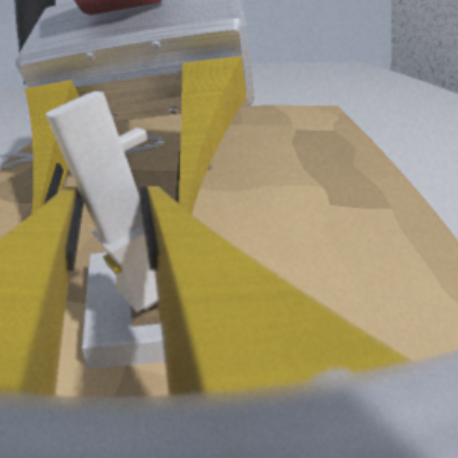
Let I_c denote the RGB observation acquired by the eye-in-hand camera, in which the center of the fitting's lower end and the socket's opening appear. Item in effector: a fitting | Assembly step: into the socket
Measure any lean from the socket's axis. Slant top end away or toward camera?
away

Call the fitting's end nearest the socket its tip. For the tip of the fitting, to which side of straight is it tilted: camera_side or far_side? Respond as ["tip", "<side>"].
["tip", "far_side"]

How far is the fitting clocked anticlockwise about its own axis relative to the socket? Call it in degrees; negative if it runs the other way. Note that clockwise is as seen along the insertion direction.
24.9

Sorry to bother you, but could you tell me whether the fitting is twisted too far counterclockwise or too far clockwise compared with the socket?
Counterclockwise

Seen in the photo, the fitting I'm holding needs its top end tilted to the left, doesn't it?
No

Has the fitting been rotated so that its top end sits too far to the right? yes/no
no

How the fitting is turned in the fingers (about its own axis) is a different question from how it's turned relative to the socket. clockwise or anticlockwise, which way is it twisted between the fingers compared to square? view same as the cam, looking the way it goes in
anticlockwise

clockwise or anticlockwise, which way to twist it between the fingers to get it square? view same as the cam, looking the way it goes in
clockwise

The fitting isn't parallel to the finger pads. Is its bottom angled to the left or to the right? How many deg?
right, 19.1°

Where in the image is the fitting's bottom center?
(152,304)

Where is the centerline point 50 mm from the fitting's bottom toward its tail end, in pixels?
(98,166)

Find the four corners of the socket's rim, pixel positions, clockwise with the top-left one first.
(140,307), (163,304), (164,308), (141,310)

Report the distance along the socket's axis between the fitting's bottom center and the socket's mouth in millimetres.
1.6 mm

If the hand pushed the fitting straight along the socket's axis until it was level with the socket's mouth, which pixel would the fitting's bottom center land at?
(153,307)

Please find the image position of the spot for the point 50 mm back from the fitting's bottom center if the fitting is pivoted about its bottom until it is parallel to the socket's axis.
(139,155)

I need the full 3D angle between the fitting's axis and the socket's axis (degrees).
12.7°
